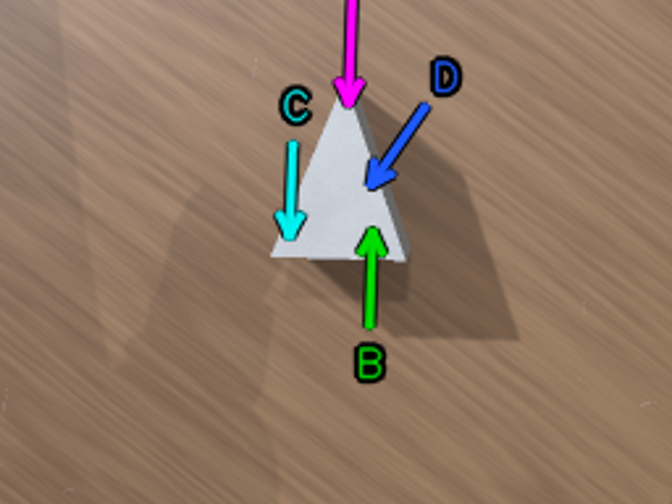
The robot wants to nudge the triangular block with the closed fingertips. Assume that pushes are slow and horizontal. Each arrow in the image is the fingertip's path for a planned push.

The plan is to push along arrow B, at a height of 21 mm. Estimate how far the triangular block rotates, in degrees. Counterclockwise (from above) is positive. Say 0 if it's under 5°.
24
